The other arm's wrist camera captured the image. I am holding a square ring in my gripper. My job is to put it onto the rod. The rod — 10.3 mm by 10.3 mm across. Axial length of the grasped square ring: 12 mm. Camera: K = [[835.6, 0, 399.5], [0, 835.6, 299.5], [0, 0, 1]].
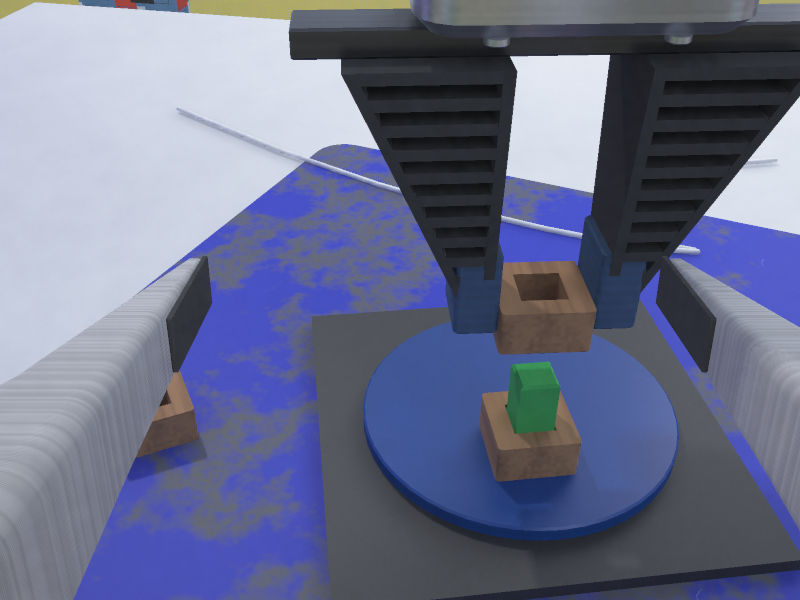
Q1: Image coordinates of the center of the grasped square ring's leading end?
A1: (535, 326)
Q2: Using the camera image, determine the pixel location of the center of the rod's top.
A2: (535, 373)
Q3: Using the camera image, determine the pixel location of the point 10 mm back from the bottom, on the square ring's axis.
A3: (539, 292)
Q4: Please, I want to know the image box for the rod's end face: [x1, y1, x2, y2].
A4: [515, 361, 557, 386]
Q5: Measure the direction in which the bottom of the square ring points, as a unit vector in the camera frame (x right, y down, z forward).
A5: [0.00, 0.82, 0.57]
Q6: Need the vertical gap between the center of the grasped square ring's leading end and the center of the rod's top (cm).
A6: 1.47
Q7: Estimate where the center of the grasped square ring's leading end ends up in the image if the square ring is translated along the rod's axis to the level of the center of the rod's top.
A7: (529, 371)
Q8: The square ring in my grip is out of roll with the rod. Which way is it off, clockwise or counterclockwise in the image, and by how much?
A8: Clockwise, by 4°.
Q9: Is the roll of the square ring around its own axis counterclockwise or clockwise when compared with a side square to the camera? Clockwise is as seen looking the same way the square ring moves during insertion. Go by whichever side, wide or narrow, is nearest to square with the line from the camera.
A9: counterclockwise
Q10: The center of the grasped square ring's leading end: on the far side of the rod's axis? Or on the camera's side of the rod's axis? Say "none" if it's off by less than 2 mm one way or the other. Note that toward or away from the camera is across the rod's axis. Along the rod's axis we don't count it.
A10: none
